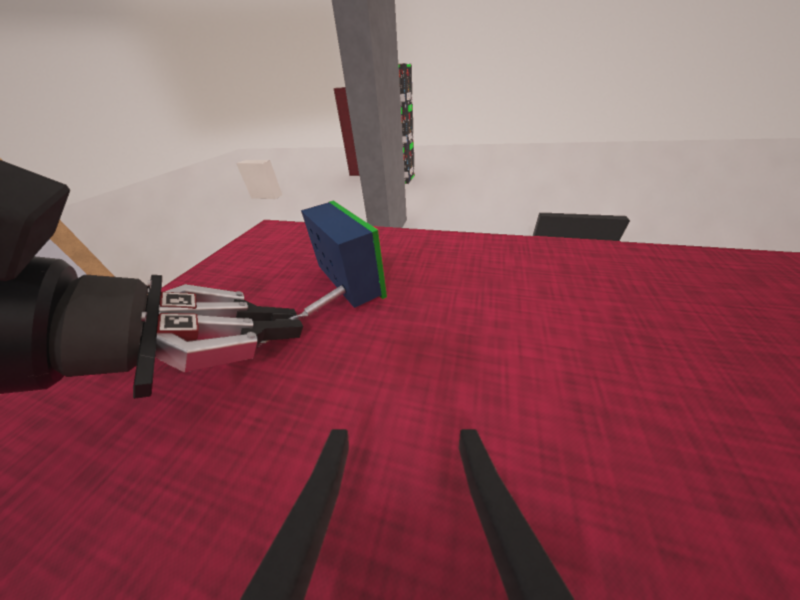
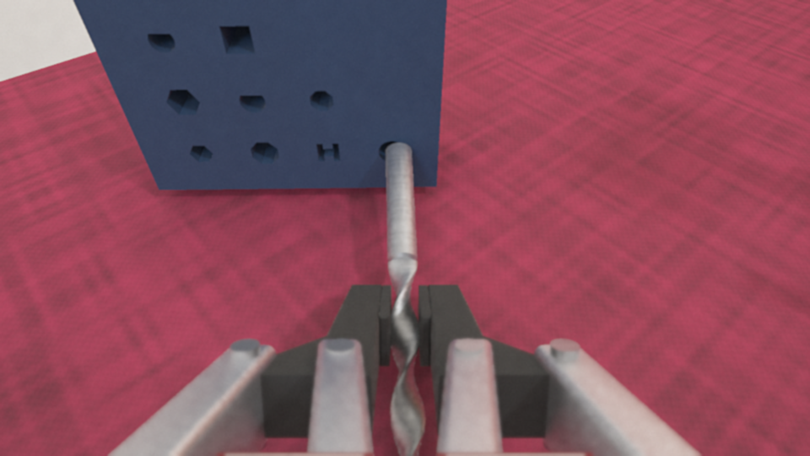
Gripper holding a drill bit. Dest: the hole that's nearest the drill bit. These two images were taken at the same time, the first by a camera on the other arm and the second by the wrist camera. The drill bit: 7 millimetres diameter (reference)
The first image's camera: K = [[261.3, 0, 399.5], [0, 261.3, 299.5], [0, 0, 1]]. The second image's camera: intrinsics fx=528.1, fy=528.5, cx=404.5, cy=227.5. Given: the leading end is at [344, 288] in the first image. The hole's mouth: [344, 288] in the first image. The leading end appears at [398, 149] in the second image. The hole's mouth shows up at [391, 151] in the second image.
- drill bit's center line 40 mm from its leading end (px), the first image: [300, 316]
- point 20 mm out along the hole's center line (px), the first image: [321, 298]
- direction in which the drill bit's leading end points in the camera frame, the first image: [0.79, -0.55, 0.27]
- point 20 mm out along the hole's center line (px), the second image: [391, 202]
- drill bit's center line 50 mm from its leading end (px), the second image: [404, 321]
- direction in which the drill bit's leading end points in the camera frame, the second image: [-0.03, -0.84, 0.55]
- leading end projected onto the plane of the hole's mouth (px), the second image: [398, 148]
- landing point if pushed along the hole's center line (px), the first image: [344, 288]
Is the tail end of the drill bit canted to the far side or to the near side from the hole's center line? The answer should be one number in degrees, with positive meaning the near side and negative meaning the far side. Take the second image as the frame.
-10
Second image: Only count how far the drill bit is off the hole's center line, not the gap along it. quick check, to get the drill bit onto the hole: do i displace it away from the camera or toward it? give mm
away from the camera, 1 mm
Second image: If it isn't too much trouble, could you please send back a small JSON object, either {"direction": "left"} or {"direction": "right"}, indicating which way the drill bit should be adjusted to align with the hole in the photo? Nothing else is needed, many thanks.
{"direction": "left"}
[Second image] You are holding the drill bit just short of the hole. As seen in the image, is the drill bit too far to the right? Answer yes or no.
Yes
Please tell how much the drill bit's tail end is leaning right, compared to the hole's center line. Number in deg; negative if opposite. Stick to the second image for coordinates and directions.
1
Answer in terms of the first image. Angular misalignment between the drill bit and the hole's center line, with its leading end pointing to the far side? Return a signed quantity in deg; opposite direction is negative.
-6
